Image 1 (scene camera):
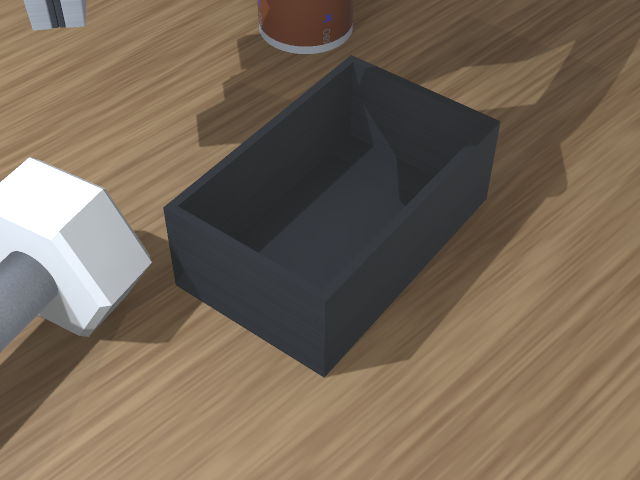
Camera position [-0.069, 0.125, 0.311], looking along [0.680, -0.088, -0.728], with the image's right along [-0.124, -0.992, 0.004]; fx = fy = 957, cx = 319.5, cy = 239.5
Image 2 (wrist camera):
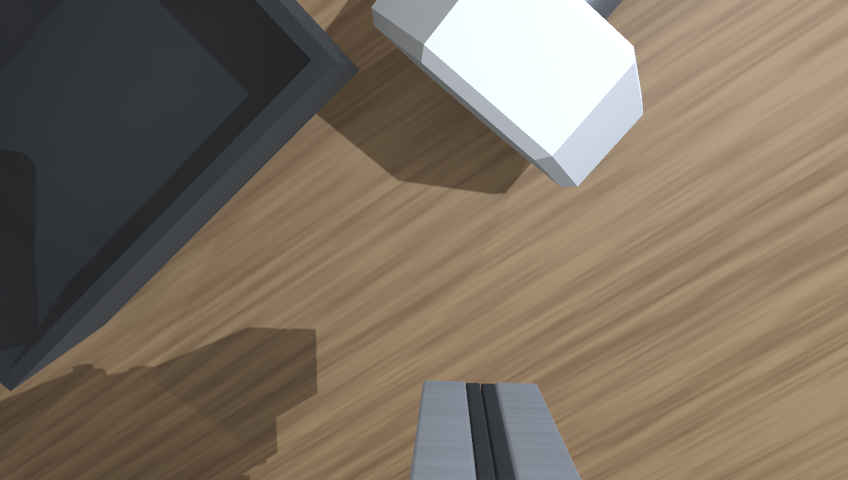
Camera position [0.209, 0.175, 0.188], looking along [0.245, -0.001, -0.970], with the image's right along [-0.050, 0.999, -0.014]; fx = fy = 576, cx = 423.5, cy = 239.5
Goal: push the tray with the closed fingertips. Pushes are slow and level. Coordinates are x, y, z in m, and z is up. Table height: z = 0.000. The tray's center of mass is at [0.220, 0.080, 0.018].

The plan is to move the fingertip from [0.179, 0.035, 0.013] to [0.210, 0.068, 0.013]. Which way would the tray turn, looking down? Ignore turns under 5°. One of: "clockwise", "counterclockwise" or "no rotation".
no rotation
